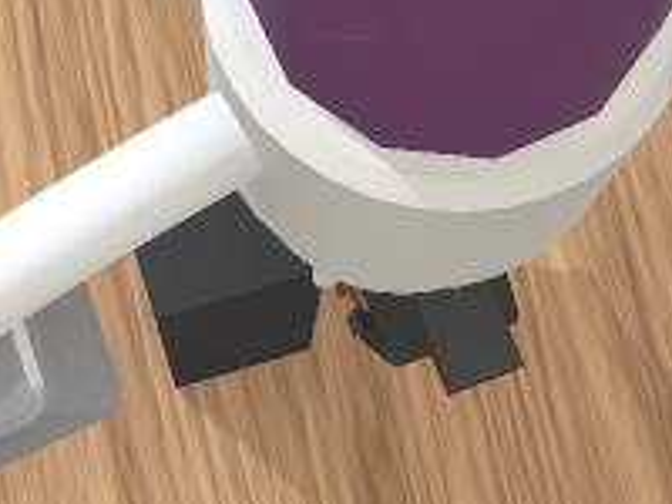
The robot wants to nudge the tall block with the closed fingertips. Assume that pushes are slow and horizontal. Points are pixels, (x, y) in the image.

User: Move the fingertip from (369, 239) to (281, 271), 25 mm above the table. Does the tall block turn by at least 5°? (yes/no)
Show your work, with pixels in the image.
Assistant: In the image, it goes mostly left.
The center of mass is at (224, 279). Projected to the push's height, it's at (225, 291).
The push's line passes through the center of mass.
Pushing left, through the center of mass, slides it with almost no turn.
Answer: no
